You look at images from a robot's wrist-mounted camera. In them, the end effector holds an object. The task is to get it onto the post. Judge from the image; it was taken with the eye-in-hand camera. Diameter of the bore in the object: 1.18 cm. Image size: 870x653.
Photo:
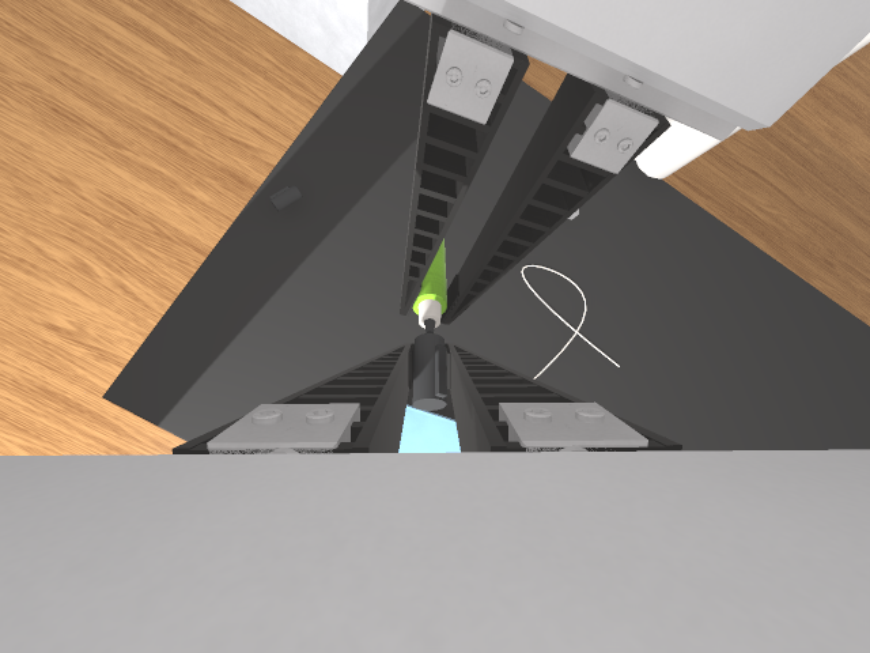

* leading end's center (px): (429, 340)
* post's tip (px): (429, 333)
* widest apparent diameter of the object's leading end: 30 px
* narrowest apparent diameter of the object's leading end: 15 px
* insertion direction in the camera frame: [-0.01, -0.78, 0.63]
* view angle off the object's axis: 60 degrees
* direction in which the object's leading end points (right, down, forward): [-0.01, -0.84, 0.54]
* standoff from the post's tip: 4.4 mm
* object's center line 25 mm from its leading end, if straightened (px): (429, 390)
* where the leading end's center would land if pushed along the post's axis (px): (429, 333)
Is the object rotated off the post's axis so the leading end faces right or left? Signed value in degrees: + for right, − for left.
0
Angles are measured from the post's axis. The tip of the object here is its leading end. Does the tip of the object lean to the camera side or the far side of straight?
It leans to the camera side, by 7°.
